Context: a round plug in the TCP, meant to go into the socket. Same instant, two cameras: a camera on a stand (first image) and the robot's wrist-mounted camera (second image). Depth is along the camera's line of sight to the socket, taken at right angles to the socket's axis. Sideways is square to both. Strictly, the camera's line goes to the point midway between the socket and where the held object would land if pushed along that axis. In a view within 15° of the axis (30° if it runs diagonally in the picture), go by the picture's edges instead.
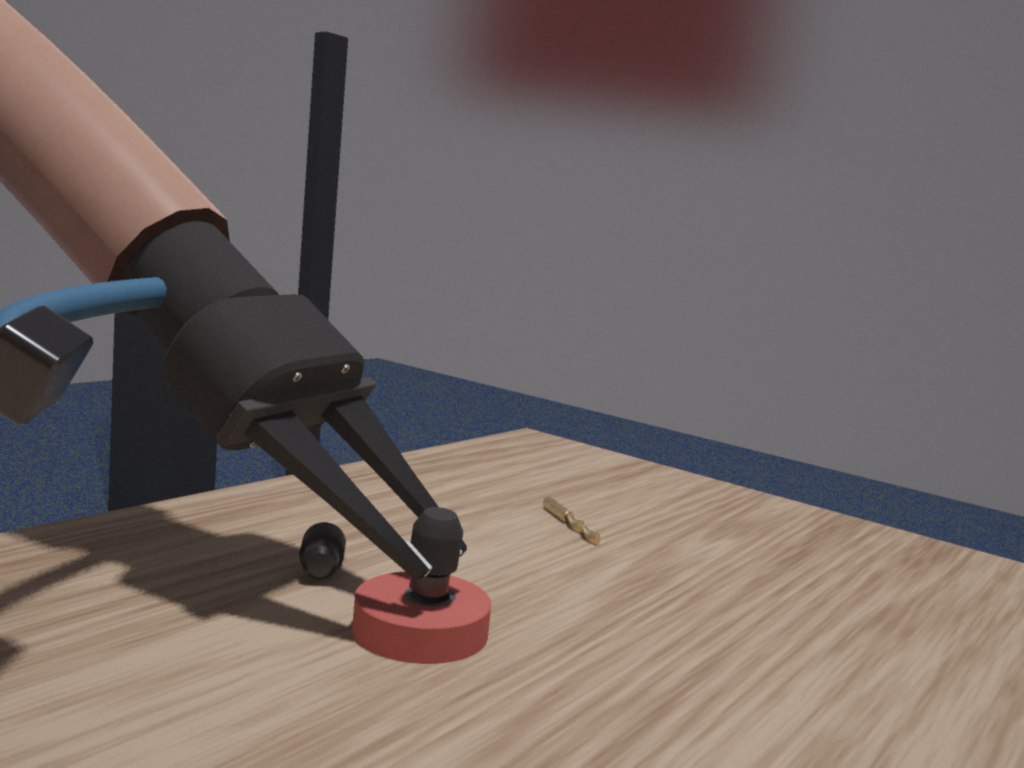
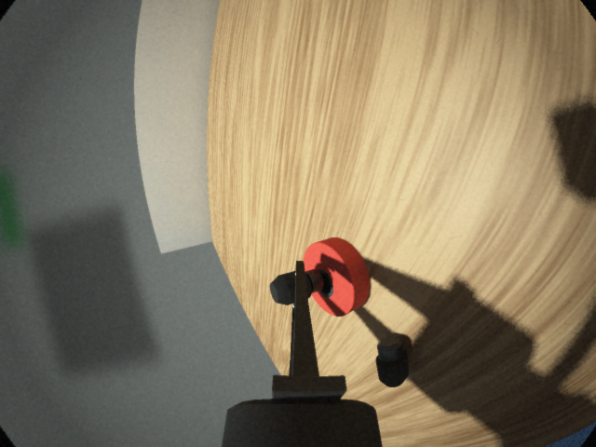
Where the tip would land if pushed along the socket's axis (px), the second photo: [323, 277]
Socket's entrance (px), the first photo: [430, 595]
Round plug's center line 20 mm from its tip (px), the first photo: [434, 551]

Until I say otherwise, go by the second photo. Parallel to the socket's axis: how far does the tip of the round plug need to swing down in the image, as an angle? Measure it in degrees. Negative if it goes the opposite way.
-4

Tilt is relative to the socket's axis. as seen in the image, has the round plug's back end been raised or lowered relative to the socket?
it's been raised.
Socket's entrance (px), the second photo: [323, 283]
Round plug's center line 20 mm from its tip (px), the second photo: [296, 286]
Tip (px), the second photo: [319, 278]

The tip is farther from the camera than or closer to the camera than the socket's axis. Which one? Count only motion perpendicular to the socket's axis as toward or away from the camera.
Closer

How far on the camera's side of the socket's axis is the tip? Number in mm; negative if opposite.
2.9
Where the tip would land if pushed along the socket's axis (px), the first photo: [427, 599]
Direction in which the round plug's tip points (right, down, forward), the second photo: [0.88, -0.16, 0.45]
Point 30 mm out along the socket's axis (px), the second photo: [290, 297]
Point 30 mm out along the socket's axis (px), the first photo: [436, 531]
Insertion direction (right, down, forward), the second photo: [0.84, -0.20, 0.51]
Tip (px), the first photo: [427, 592]

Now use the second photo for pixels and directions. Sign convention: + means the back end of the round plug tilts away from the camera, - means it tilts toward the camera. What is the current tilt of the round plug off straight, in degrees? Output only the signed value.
+3

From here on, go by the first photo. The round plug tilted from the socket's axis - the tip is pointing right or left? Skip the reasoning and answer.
Left

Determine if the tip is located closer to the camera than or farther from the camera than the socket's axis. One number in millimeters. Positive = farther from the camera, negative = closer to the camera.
-5.2

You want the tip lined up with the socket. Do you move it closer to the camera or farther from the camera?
Farther
